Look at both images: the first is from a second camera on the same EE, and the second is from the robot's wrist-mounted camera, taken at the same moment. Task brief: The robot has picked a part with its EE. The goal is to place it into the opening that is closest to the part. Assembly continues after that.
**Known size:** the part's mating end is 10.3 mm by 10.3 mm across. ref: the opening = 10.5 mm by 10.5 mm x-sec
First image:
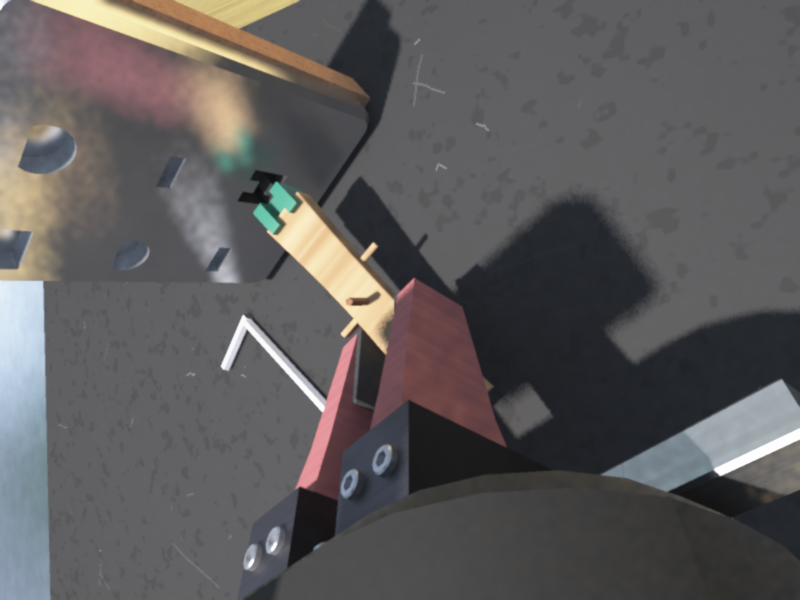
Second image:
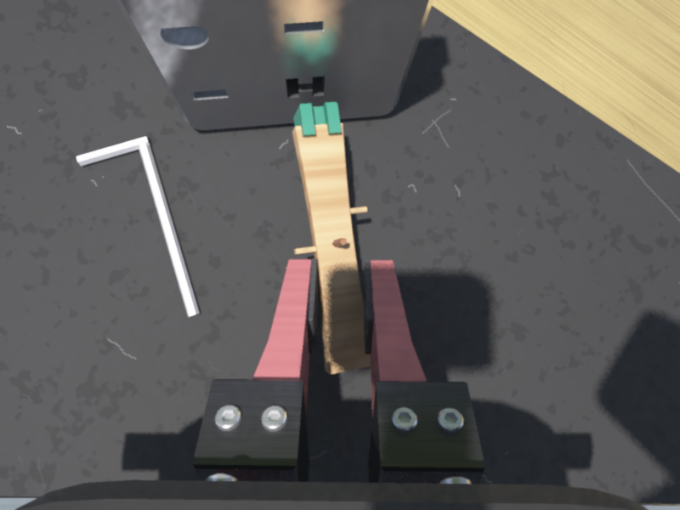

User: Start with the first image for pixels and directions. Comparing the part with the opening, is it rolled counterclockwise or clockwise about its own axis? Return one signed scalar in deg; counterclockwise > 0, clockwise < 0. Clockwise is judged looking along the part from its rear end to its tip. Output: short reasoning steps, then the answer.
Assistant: Across its tip, its midline runs from (265, 214) to (287, 185)
Matched to the opening, that would run from (267, 214) to (285, 185)
So it's rolled about 10° clockwise
=> -10
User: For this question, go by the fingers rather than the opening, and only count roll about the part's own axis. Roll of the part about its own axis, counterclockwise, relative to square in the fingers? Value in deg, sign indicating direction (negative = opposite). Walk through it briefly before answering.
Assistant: Across its tip, its midline runs from (265, 214) to (287, 185)
Square in the fingers, that would run from (268, 214) to (284, 185)
So it's rolled about 15° clockwise
=> -15
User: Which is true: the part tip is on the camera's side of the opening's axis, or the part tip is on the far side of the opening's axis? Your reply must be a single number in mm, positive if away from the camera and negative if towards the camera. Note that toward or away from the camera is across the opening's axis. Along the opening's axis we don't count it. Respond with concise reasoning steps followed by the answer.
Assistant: The first image: tip at (276, 200), opening at (262, 188)
The second image: tip at (314, 108), opening at (305, 87)
Let g be the gap along the axis, d the offset away from the first image's camera, and s the offset to the right in the first image
s ≈ 1.2 mm
In the first image it looks 4.3 mm out along the axis: 0.77 g + 0.64 d = 4.3
In the second image it looks 1.8 mm across the axis (right is positive): -0.6 d + 0.8 s = 1.8
Solving: g = 6.7 mm, d = -1.4 mm
=> -1.4
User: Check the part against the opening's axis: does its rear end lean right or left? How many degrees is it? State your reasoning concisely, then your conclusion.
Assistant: Tip at (276, 200)
30 mm back along its center line: (350, 280)
If it were straight, that would be at (335, 284)
The difference has a component of 15.1 px right
At about 4.19 px/mm, that's 15.1 / 4.19 = 3.6 mm
Its rear end leans asin(3.6 / 30) = 7° that way, so its tip points left
=> Right, 7°
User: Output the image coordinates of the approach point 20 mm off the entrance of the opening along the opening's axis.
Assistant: (299, 241)
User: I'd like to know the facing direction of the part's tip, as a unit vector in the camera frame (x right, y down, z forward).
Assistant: [-0.66, -0.69, 0.28]
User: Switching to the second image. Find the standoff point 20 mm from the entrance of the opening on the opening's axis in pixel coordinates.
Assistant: (313, 155)
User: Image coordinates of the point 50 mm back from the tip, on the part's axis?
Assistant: (339, 289)
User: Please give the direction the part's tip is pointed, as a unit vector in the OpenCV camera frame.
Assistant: [-0.14, -0.99, 0.01]
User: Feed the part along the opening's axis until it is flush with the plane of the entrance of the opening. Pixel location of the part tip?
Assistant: (312, 86)
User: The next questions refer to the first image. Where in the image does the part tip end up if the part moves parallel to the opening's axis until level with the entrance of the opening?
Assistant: (264, 183)
